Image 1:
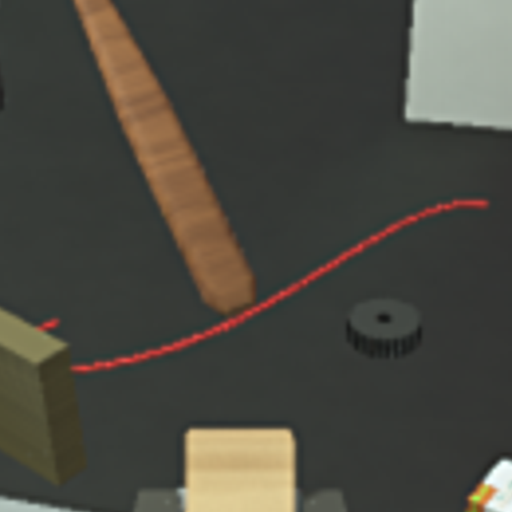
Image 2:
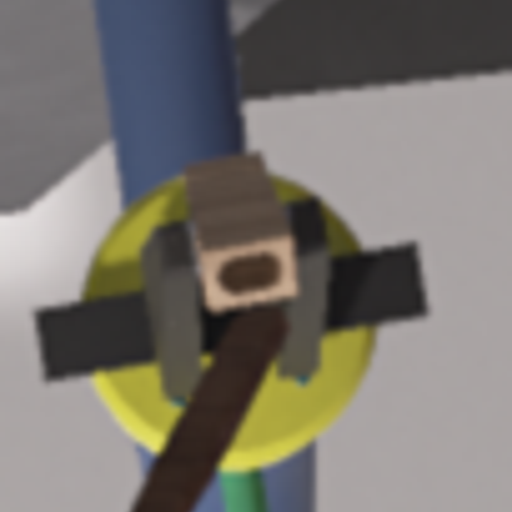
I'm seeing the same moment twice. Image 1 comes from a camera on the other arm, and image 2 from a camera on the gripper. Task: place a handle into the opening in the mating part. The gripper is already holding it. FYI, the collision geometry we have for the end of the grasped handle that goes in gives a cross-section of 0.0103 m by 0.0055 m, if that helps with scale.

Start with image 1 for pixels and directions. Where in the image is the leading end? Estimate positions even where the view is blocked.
(239, 310)
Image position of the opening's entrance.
(239, 444)
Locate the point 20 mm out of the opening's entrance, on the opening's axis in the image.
(239, 335)
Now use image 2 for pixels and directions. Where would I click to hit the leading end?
(267, 315)
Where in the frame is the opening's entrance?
(250, 273)
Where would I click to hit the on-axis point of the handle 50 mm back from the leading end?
(175, 484)
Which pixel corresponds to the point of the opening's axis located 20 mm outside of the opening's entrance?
(264, 321)
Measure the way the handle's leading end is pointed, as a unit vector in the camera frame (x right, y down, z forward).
[0.36, -0.60, 0.71]
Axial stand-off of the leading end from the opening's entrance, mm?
28 mm
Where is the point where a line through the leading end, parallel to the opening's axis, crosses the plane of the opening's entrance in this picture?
(247, 248)
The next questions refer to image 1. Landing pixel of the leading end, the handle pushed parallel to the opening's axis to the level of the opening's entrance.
(239, 455)
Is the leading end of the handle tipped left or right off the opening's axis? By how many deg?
right, 23°
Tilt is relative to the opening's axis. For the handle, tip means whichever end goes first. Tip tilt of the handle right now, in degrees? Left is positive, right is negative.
-23°
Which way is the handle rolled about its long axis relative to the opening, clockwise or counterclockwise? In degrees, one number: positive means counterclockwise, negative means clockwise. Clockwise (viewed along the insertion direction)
5
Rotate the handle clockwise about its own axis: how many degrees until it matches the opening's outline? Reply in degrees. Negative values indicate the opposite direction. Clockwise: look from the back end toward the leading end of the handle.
5
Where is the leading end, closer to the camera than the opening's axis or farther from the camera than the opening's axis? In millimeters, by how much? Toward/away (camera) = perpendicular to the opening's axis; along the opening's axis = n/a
farther, 5 mm
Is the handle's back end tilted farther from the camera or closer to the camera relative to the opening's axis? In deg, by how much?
closer, 1°
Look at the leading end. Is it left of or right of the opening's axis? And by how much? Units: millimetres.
0 mm
